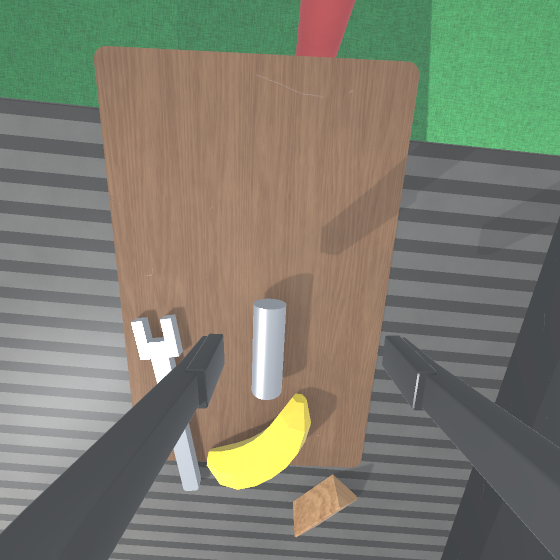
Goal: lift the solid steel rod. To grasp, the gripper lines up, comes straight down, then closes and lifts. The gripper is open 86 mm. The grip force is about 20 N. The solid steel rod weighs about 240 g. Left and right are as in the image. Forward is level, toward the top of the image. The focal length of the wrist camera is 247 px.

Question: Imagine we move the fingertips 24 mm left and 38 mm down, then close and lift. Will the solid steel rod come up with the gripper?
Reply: No.

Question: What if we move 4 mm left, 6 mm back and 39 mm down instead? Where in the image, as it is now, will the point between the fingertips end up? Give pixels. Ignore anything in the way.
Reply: (293, 329)

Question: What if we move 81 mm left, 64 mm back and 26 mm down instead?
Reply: (183, 412)

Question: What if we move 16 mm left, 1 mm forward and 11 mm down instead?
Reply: (275, 339)

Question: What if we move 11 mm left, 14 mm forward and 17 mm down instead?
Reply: (282, 314)
